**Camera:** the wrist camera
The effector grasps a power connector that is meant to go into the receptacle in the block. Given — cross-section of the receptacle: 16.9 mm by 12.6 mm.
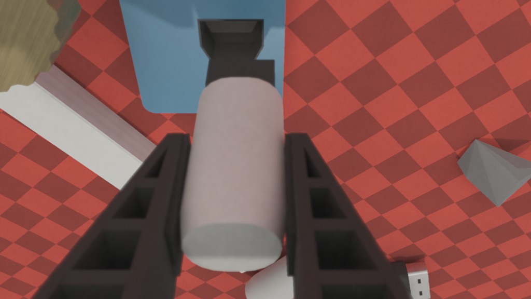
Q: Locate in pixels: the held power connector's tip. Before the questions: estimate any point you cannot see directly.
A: (242, 78)
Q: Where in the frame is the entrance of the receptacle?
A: (231, 41)
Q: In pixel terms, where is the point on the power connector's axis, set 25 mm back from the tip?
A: (238, 146)
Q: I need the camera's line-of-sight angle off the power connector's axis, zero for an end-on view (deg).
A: 35.5 degrees
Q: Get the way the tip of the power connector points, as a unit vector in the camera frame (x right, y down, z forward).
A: [0.00, -0.69, 0.72]
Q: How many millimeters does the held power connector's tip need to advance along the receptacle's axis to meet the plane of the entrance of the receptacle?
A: 17.2 mm
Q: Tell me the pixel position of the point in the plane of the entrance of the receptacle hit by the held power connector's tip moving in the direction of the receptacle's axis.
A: (244, 43)
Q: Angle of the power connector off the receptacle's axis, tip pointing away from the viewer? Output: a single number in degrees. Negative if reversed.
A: -0.9
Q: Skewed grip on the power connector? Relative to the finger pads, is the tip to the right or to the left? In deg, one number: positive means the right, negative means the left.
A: 0.1
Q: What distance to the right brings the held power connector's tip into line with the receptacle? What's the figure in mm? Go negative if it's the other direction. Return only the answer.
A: -3.7
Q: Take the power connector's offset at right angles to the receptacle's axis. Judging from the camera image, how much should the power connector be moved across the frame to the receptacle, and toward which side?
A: 3.7 mm toward the left
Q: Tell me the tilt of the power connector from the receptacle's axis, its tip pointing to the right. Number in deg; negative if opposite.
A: 0.0
